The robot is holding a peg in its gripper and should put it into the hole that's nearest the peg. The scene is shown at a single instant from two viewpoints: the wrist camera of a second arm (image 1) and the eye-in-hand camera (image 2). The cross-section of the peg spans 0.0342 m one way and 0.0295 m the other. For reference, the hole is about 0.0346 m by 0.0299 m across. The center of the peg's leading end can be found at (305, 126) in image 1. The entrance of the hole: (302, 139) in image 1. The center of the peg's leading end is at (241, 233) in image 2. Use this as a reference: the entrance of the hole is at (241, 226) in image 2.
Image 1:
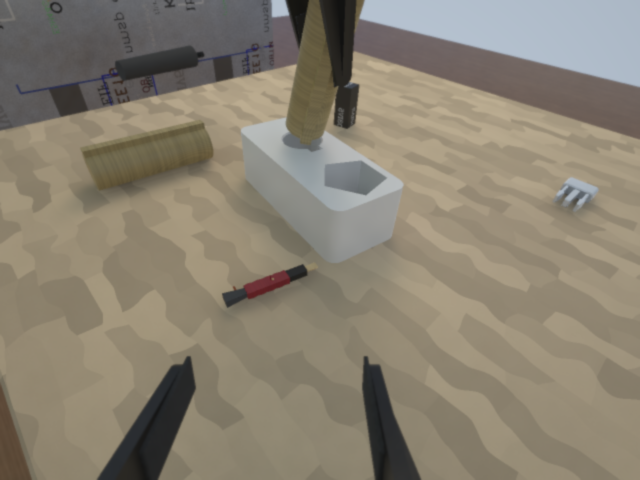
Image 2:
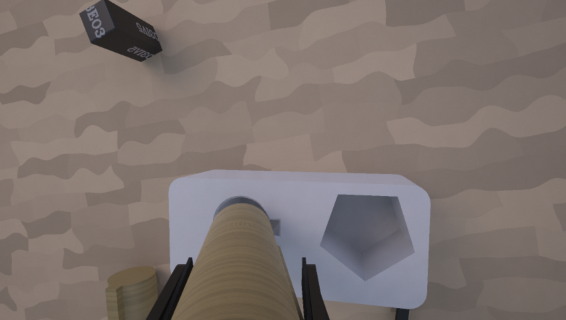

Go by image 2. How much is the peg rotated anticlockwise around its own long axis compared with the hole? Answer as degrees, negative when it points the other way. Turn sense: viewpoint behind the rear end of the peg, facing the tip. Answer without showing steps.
-31.5

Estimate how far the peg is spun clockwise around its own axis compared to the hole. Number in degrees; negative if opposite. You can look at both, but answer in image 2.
31.5

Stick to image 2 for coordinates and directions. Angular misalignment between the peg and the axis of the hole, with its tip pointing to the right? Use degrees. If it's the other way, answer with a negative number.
-18.2

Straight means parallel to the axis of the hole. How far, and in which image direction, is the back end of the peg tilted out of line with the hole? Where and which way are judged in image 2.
18.2° to the right

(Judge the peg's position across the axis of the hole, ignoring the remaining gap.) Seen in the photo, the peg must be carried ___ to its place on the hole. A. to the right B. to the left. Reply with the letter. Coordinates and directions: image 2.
B

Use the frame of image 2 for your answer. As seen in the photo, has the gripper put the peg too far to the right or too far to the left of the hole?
It has put it too far to the right.
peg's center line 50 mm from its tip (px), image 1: (321, 63)
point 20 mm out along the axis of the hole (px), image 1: (302, 113)
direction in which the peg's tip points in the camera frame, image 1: [-0.23, 0.54, 0.81]
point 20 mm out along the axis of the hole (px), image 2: (226, 238)
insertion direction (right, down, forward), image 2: [0.20, -0.07, 0.98]
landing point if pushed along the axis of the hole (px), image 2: (248, 226)
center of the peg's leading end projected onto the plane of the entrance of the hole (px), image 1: (304, 141)

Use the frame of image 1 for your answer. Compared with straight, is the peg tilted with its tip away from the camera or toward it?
It's tilted with its tip away from the camera.

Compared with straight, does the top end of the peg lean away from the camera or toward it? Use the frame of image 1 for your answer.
toward
